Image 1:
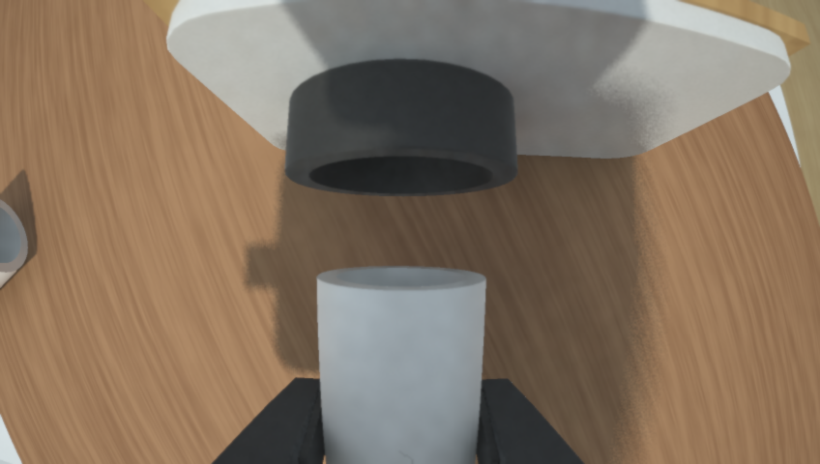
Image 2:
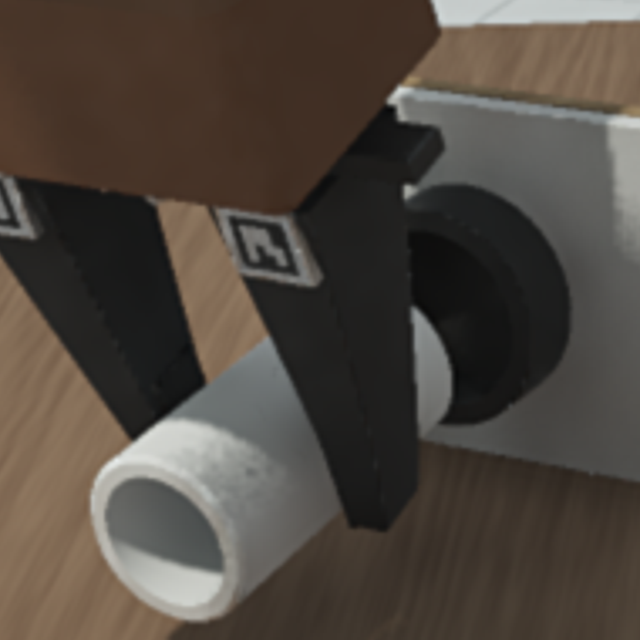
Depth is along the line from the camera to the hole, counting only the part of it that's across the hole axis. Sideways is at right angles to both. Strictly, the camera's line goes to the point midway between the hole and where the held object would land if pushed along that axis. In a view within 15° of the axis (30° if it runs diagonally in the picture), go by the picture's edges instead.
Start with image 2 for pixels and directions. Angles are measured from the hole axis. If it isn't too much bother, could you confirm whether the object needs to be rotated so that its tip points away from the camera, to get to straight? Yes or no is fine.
Yes
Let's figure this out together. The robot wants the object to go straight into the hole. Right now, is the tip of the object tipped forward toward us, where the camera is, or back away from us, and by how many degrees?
Forward toward us, 4 degrees.
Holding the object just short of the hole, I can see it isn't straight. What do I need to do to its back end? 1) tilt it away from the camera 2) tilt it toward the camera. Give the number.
2
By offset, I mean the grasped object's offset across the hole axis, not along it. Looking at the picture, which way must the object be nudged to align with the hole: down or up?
Up
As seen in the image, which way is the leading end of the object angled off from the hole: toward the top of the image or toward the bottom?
top
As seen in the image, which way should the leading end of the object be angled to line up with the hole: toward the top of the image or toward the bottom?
bottom
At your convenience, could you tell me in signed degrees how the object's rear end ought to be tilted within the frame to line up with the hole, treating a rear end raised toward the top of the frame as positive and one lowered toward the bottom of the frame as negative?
+5°
